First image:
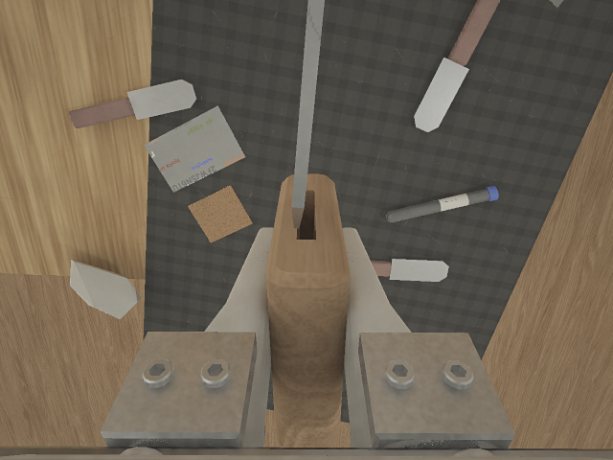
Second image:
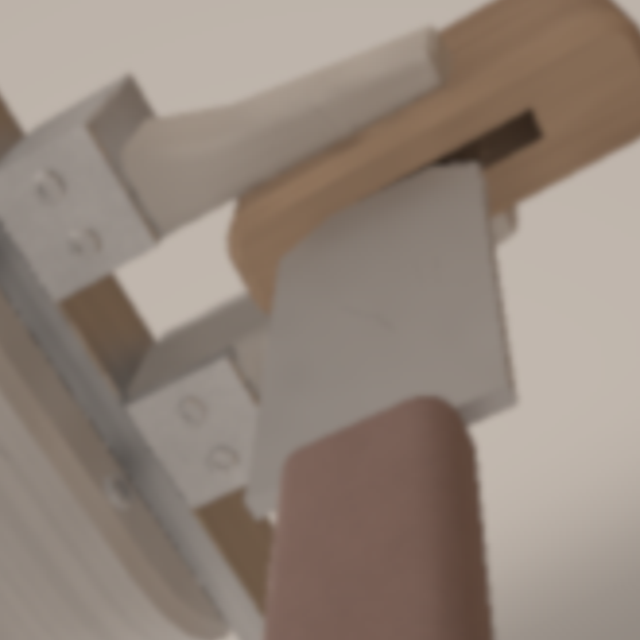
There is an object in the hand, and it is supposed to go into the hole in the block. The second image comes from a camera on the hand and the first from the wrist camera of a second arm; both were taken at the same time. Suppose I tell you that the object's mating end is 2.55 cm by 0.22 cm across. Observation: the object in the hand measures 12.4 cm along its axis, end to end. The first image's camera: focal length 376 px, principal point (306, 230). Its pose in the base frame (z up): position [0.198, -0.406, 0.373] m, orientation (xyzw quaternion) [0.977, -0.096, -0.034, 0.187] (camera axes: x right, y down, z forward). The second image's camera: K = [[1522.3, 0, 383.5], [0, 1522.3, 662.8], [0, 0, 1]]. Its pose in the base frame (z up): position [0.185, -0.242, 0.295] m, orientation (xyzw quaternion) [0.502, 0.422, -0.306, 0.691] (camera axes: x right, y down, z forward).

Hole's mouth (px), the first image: (306, 211)
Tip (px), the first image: (298, 213)
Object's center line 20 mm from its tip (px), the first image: (306, 120)
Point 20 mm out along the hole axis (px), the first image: (306, 124)
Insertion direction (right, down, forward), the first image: [0.00, 0.89, 0.46]
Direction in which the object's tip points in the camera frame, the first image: [-0.09, 0.85, 0.51]
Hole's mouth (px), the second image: (435, 178)
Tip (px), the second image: (381, 195)
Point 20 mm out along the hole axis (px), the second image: (442, 222)
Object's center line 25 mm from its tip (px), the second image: (380, 280)
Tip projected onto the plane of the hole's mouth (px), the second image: (380, 190)
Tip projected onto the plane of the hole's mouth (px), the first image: (298, 223)

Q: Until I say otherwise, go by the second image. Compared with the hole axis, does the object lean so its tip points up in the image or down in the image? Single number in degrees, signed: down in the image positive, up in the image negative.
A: -6

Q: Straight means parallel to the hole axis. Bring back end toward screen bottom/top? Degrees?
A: Toward screen top, 6°

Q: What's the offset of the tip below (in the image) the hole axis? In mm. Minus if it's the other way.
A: 1.5

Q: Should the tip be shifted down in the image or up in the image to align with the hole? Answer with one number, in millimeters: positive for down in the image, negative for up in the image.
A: -1.5

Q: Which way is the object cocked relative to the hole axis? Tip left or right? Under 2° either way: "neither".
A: neither

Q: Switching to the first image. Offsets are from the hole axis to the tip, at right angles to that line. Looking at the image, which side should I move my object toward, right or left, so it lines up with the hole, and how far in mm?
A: Right, 1.9 mm

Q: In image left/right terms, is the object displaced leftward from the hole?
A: Yes

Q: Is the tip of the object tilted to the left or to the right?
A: The tip is tilted to the left.

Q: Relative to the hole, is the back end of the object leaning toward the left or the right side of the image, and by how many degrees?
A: Toward the right side, 5 degrees
